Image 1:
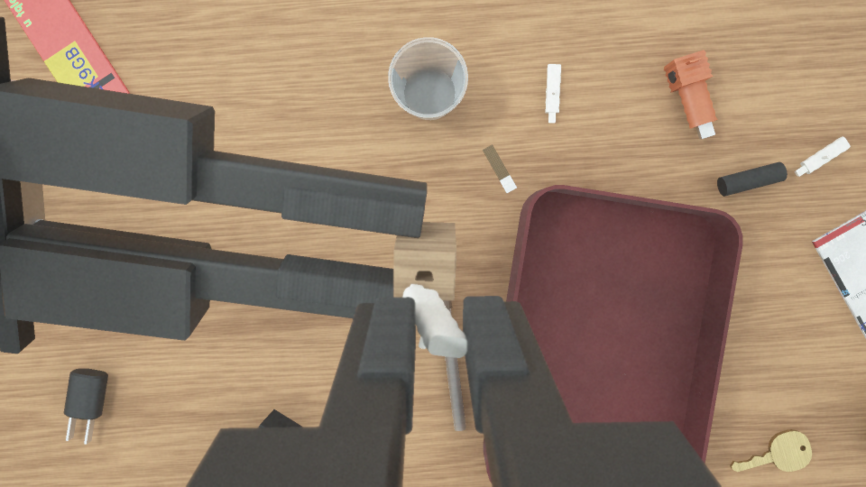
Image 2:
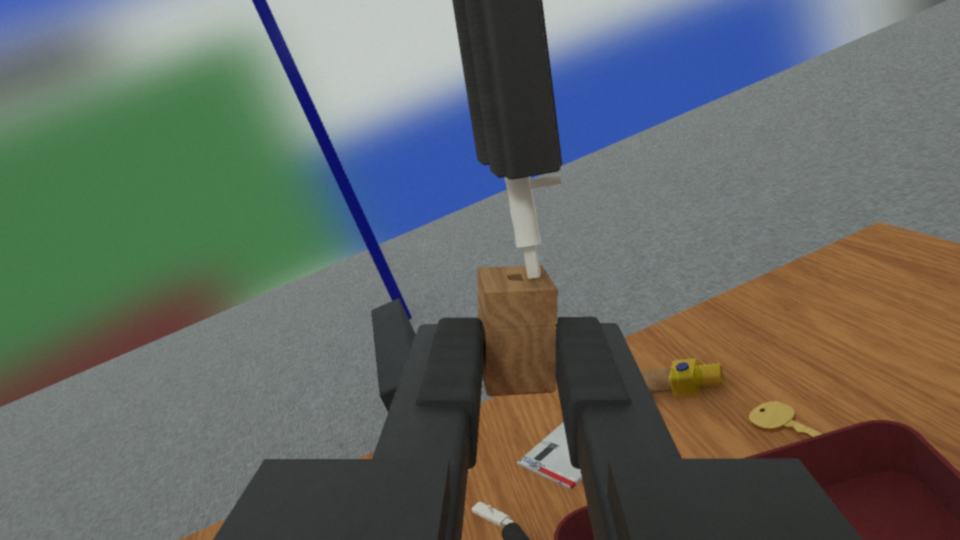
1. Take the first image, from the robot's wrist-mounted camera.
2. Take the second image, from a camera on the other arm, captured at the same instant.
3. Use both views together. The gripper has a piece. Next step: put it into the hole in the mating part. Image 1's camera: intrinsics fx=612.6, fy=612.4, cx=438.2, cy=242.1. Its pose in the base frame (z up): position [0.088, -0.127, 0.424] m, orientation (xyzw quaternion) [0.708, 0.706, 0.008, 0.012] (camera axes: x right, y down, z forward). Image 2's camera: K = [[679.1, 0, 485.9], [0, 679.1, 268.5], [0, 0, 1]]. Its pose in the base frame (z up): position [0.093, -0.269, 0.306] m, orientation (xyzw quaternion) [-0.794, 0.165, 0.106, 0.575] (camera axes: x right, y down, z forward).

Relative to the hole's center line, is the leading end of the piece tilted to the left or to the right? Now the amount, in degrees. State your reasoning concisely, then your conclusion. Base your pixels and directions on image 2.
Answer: Leading end at [534, 276]
10 mm back along its center line: [526, 230]
If it were straight, that would be at [534, 230]
The difference has a component of 8.0 px to the left
At about 4.79 px/mm, that's 8.0 / 4.79 = 1.7 mm
Its tail end leans asin(1.7 / 10) = 10° that way, so its leading end points to the right
So: 10° right
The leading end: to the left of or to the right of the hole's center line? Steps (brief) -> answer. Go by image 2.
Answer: Leading end at [534, 276], hole at [515, 277]
Gap along the axis ≈ 0.6 mm
Pushed straight in, it lands at [534, 279]
Its miss has a component of 18.7 px to the right
Scale that way ≈ 4.69 px/mm
Offset = 18.7 / 4.69 = 4.0 mm
So: right
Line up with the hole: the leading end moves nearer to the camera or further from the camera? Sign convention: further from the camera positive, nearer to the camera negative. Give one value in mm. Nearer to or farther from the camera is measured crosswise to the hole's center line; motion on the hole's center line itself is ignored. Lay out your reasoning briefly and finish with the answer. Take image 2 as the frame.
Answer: Image 2: leading end at [534, 276], hole at [515, 277]
Image 1: leading end at [415, 289], hole at [424, 276]
Let g be the gap along the axis, d the offset away from image 2's camera, and s the offset to the right in image 2
s ≈ 4.0 mm
In image 2 it looks 0.0 mm out along the axis: 0.95 g + 0.3 d = 0.0
In image 1 it looks -2.1 mm across the axis (right is positive): 0.99 d - 0.13 s = -2.1
Solving: g = 0.5 mm, d = -1.6 mm
So: 1.6
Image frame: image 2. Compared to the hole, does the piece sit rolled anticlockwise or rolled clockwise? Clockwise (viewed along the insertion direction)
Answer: clockwise
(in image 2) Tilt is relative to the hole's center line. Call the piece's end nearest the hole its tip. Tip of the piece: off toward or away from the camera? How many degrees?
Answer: Toward, 11°
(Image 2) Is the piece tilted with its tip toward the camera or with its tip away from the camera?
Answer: It's tilted 11° with its tip toward the camera.
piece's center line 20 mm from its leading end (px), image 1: [430, 314]
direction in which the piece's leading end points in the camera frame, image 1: [-0.21, -0.25, 0.95]
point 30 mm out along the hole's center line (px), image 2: [515, 135]
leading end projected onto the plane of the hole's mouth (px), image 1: [416, 288]
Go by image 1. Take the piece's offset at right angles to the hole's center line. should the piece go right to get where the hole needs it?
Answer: yes
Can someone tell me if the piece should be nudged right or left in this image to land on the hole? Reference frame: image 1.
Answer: It should be nudged right.
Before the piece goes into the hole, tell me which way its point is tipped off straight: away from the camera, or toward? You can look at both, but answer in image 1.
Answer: Away
